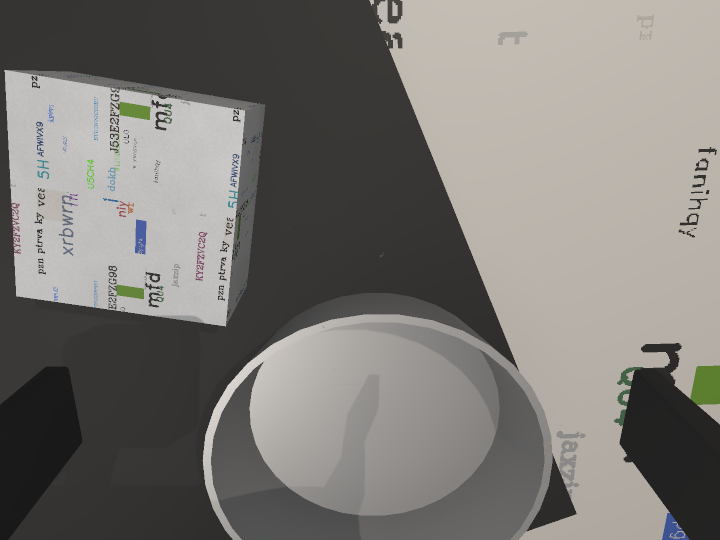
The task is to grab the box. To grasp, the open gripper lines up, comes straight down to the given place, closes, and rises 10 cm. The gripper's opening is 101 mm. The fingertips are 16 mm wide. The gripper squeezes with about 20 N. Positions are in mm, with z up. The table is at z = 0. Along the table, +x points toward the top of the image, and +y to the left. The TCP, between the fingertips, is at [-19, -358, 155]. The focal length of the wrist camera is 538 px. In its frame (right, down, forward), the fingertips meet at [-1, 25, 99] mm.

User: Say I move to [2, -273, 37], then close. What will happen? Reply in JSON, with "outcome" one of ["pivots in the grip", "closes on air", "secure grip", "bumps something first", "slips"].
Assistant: {"outcome": "secure grip"}
